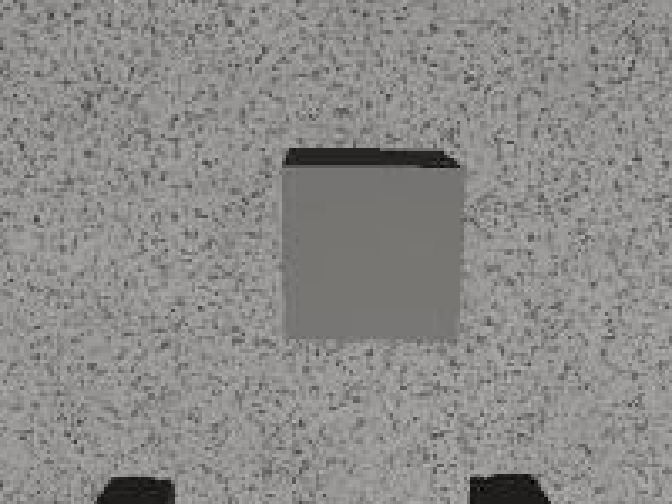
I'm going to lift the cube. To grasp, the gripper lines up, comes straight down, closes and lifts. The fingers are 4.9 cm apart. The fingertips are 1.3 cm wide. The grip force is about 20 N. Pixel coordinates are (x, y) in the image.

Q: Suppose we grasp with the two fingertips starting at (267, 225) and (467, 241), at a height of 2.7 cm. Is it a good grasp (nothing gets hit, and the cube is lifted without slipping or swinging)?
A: Yes.
